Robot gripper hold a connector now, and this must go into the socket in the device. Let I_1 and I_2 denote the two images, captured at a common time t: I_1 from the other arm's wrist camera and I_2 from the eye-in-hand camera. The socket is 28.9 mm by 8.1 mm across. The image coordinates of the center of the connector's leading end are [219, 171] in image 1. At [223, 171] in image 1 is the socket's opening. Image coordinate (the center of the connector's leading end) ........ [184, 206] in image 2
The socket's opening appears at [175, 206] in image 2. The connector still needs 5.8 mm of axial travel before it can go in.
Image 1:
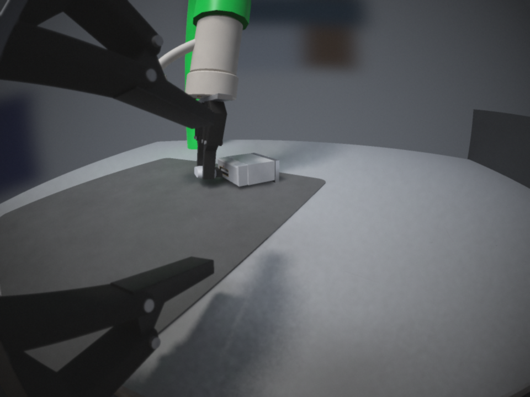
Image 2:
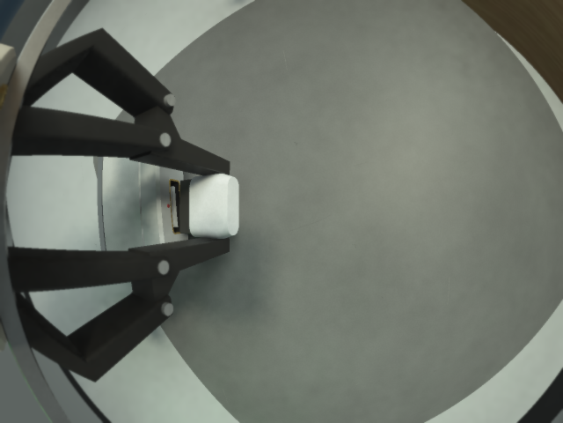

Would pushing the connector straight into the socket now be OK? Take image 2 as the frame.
No. Swing the connector's rear end 6° up in the image and 8° farther from the camera, pivoting on its leading end. Move the connector 1.1 mm up in the image. Then guide it straight in.
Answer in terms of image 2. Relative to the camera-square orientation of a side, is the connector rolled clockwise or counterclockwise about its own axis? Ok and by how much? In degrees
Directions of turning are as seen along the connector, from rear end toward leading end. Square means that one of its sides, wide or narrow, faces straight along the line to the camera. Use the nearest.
2° clockwise
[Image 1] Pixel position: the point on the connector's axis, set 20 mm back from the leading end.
[205, 172]
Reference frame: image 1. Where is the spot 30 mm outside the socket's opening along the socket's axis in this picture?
[202, 174]
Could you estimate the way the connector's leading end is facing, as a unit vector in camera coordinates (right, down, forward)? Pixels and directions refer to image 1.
[0.89, -0.05, 0.45]
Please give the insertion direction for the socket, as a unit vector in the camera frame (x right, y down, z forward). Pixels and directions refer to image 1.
[0.84, -0.20, 0.51]
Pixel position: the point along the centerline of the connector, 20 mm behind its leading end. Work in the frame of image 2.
[212, 206]
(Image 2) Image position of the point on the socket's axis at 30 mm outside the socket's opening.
[222, 198]
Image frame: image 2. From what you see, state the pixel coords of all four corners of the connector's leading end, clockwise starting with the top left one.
[179, 180], [189, 181], [189, 232], [179, 233]
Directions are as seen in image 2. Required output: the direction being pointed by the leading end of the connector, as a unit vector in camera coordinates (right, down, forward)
[-0.94, 0.00, 0.34]
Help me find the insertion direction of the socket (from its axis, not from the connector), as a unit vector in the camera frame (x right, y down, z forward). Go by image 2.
[-0.97, 0.12, 0.22]
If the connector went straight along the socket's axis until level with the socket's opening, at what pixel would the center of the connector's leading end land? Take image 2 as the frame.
[176, 208]
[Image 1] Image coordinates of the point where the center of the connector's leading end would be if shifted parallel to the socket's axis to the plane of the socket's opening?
[223, 171]
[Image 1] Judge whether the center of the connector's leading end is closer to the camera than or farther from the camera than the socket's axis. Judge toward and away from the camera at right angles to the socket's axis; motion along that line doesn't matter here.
Farther
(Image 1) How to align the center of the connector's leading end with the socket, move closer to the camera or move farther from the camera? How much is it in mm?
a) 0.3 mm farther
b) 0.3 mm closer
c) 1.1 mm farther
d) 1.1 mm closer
d
